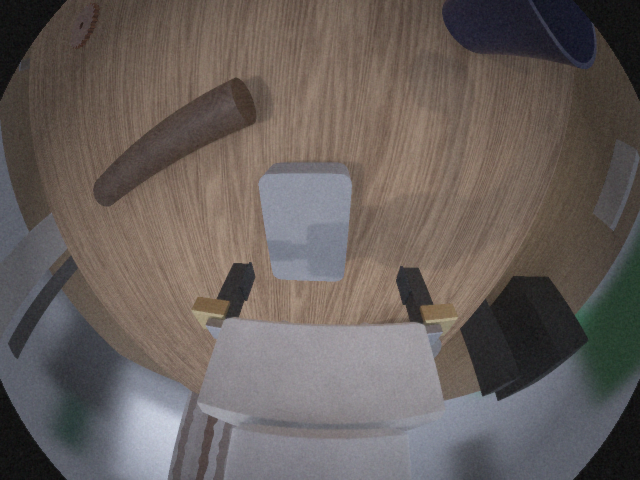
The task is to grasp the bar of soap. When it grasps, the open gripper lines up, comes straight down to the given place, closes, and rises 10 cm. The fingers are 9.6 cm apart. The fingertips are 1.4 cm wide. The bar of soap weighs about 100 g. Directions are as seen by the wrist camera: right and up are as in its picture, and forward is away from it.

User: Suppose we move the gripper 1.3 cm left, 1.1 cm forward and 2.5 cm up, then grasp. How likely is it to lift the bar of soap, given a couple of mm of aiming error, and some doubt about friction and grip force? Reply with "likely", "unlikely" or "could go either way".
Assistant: could go either way

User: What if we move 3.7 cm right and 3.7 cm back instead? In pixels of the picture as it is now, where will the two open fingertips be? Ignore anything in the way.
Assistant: (304, 281) and (475, 278)

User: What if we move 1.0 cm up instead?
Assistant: (253, 255) and (398, 258)
